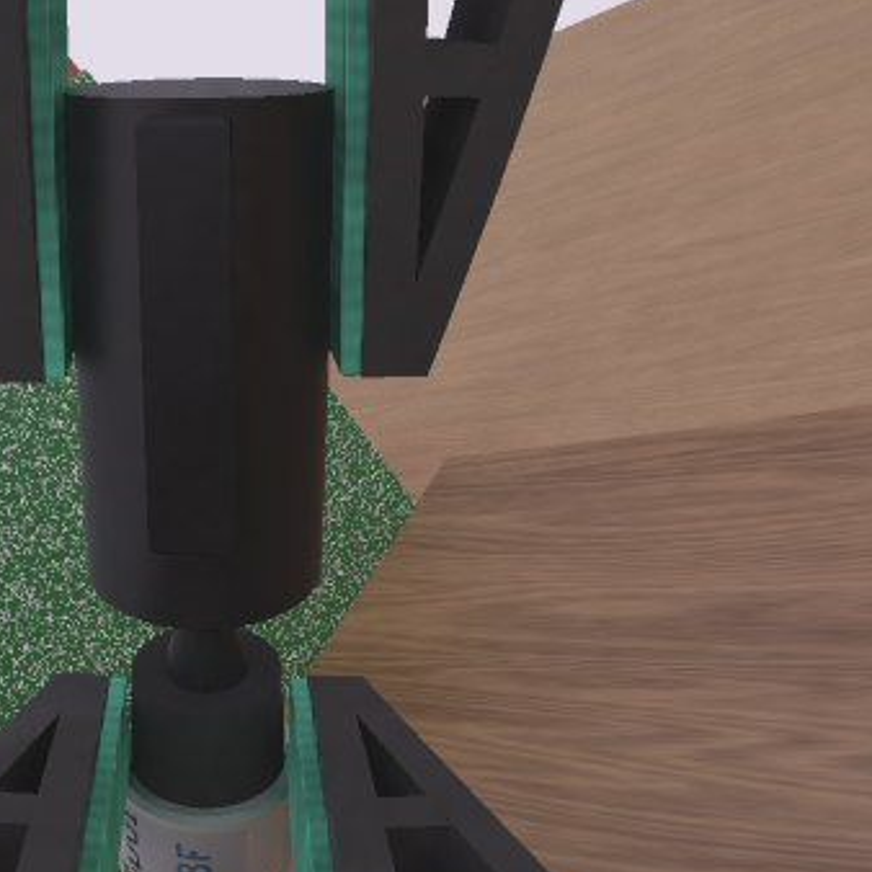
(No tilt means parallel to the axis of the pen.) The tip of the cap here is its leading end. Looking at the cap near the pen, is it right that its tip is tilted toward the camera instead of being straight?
Yes
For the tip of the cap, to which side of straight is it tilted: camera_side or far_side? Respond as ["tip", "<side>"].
["tip", "camera_side"]
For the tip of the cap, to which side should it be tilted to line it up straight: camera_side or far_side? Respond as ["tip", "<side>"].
["tip", "far_side"]
